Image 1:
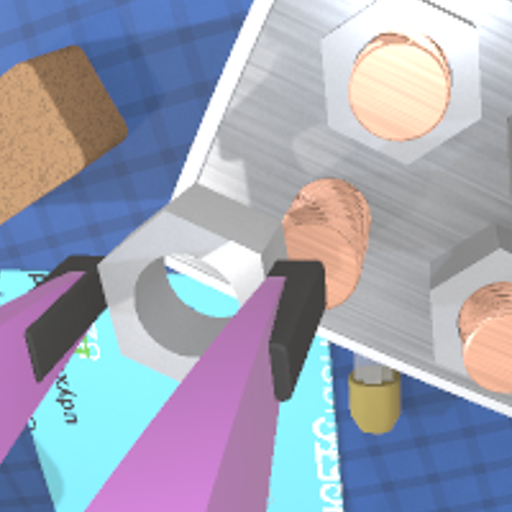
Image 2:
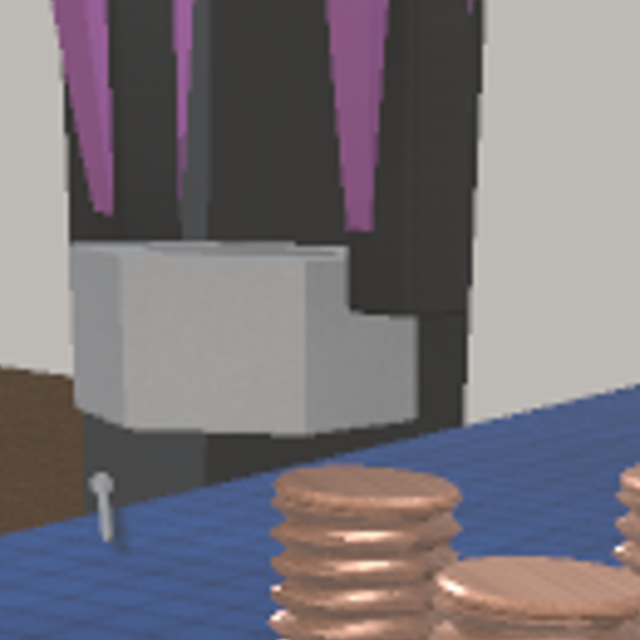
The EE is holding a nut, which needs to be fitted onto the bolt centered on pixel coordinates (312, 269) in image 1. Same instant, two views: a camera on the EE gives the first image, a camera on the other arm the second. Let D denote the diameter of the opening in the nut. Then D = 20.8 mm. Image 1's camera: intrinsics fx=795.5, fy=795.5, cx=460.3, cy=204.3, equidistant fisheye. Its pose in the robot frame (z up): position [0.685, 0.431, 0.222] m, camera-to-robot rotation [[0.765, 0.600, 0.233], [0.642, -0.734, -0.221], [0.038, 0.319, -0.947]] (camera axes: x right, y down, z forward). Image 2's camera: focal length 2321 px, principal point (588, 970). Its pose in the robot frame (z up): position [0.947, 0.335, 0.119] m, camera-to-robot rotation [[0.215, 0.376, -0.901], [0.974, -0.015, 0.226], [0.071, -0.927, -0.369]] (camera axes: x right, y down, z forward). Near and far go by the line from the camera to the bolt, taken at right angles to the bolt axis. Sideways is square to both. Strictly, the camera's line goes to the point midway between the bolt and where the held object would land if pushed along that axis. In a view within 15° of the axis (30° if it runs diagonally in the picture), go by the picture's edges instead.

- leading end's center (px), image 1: (213, 270)
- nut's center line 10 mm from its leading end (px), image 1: (197, 291)
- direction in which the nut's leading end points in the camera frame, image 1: [0.01, -0.32, 0.95]
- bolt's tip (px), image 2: (367, 481)
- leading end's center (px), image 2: (244, 414)
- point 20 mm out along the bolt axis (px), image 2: (374, 282)
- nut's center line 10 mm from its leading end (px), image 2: (242, 319)
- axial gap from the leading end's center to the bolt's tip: 4 mm
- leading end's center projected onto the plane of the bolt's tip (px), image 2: (244, 451)
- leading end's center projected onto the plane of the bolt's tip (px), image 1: (218, 262)
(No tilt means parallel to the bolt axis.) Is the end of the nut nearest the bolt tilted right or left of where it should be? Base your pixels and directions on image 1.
right
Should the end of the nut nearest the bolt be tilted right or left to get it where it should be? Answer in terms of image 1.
left
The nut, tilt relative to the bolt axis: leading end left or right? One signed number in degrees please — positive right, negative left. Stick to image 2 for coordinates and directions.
2
